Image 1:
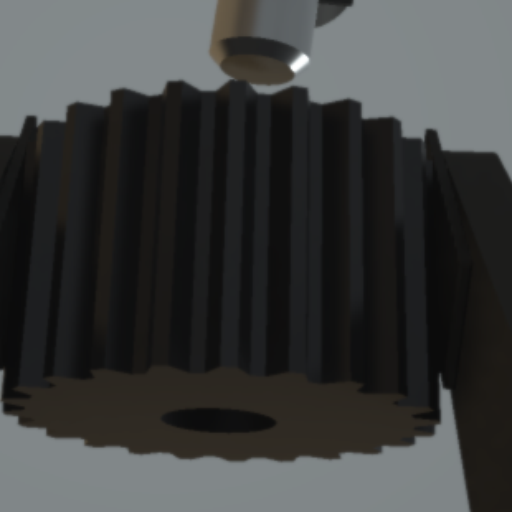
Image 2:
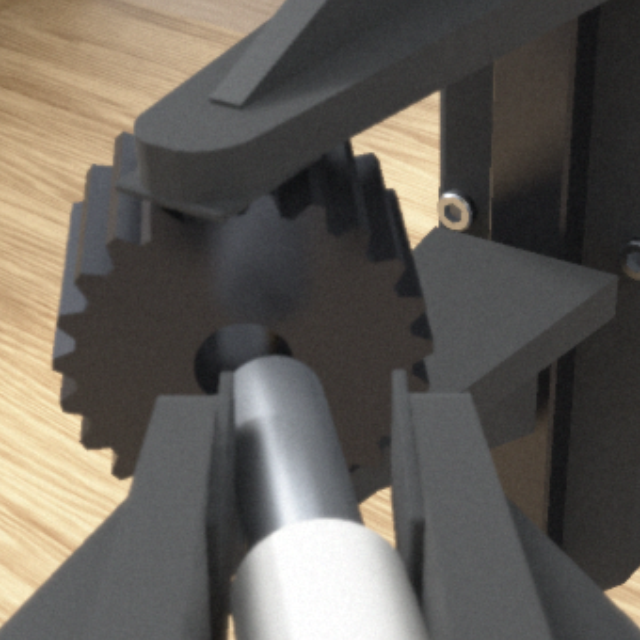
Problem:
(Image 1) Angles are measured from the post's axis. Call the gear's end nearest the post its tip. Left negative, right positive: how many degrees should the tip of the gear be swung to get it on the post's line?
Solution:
6°
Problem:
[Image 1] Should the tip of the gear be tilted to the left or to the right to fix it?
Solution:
The tip should be tilted to the right.
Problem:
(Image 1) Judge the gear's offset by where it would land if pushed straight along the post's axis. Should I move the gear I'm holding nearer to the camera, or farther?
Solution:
I should move it nearer.
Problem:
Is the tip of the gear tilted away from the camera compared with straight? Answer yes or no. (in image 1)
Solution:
yes
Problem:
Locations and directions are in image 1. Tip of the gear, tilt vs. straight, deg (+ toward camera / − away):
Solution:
-4°
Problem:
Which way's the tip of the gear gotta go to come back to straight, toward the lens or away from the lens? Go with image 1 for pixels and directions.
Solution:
Toward
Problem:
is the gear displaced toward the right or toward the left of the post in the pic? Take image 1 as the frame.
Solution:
toward the left
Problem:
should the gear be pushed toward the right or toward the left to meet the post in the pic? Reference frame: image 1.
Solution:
toward the right
